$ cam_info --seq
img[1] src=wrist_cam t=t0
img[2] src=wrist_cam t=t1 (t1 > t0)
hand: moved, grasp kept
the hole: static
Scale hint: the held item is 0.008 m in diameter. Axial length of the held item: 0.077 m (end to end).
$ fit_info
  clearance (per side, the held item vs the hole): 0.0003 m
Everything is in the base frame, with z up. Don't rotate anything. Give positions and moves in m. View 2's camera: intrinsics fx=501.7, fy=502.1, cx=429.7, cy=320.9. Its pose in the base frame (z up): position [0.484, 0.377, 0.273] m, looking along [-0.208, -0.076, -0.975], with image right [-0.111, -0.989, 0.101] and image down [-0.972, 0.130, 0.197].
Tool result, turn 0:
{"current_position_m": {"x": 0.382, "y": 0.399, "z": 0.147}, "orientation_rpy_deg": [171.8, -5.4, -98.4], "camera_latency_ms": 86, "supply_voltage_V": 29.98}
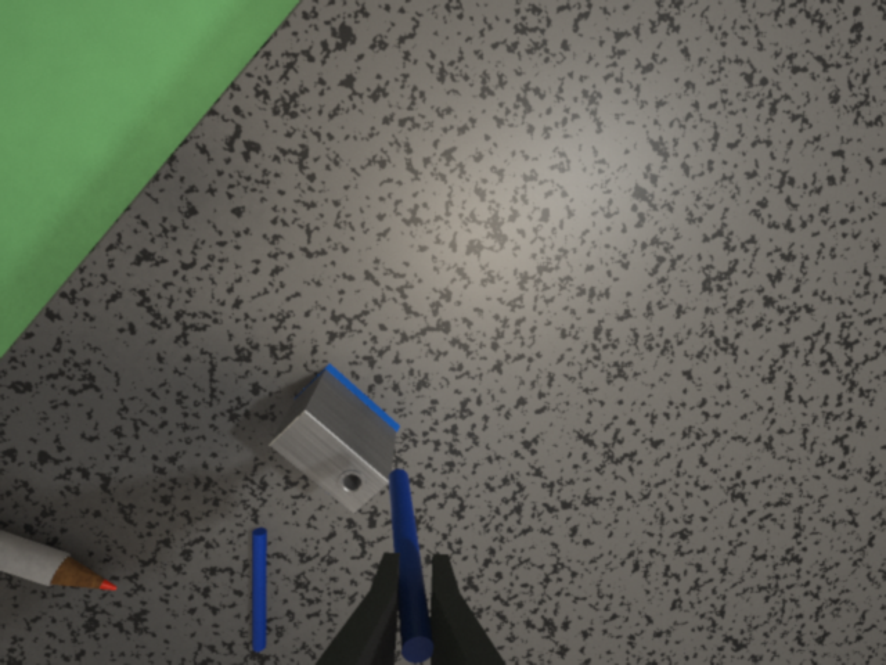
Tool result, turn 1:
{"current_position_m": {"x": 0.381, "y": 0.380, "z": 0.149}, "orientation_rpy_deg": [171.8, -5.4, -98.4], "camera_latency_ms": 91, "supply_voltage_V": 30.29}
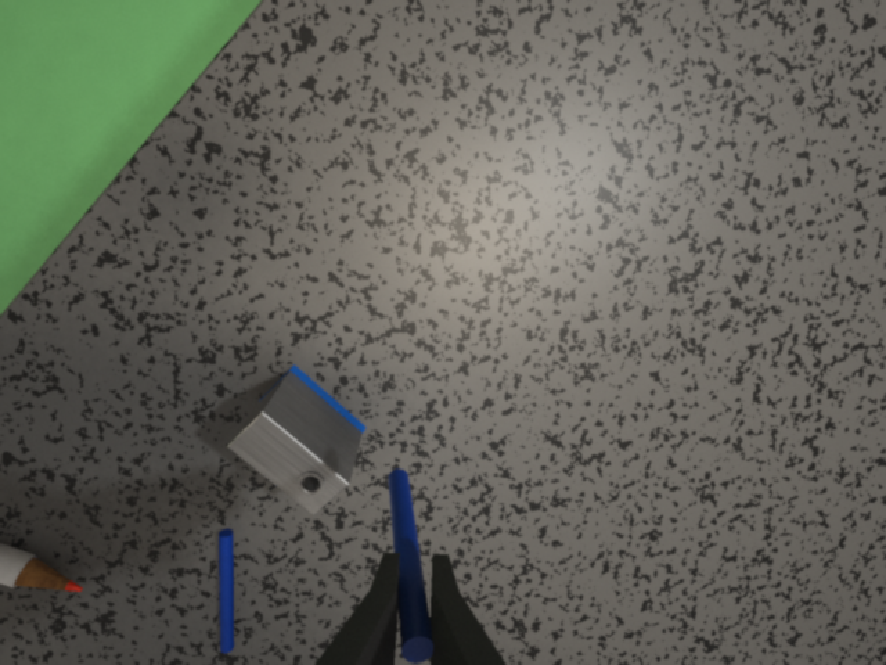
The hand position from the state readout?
{"x": 0.381, "y": 0.380, "z": 0.149}

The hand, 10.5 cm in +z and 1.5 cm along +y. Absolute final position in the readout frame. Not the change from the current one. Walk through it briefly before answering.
Now at {"x": 0.381, "y": 0.380, "z": 0.149}
Move by {"x": 0.000, "y": 0.015, "z": 0.105}
x: 0.381 + 0.000 = 0.381
y: 0.380 + 0.015 = 0.395
z: 0.149 + 0.105 = 0.254
Answer: {"x": 0.381, "y": 0.395, "z": 0.254}

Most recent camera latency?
91 ms
